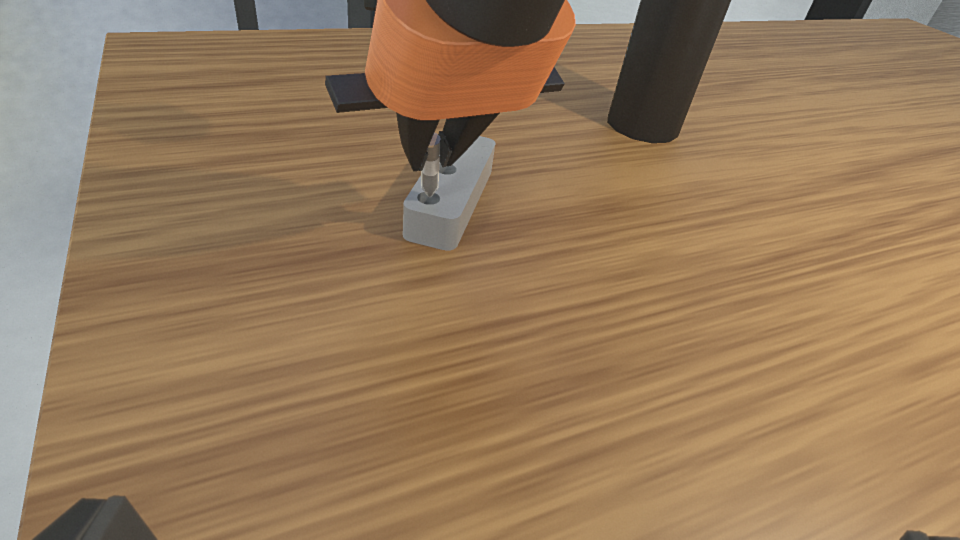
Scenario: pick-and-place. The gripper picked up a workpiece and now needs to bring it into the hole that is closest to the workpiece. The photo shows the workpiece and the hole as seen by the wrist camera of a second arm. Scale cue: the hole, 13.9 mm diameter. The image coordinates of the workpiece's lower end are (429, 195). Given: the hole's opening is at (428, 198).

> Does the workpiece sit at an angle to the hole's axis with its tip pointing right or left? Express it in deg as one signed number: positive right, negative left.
1.8
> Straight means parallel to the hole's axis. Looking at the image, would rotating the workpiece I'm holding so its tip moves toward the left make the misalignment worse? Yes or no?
No
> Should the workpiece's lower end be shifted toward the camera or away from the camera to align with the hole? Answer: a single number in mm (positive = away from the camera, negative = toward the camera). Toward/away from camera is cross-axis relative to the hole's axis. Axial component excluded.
-2
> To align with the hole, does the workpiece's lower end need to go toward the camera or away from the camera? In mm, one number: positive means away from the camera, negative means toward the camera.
-2
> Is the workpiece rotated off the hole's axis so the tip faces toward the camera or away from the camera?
away
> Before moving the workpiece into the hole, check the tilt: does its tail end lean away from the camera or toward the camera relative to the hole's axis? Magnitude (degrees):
toward, 17.0°
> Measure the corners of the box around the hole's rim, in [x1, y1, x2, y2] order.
[417, 191, 440, 204]
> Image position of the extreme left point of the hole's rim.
(417, 197)
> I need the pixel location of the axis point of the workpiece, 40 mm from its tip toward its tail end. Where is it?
(430, 149)
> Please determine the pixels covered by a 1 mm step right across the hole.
1.7
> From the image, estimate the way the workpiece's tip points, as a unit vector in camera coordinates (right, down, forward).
[-0.09, 0.52, 0.85]
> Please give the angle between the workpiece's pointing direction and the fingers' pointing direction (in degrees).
13.1°
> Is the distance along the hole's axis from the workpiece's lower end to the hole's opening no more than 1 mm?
yes
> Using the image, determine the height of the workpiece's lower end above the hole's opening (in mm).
1 mm
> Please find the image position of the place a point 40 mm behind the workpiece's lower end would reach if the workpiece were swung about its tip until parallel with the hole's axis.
(433, 135)
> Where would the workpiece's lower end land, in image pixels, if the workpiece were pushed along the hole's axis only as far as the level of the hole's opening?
(429, 196)
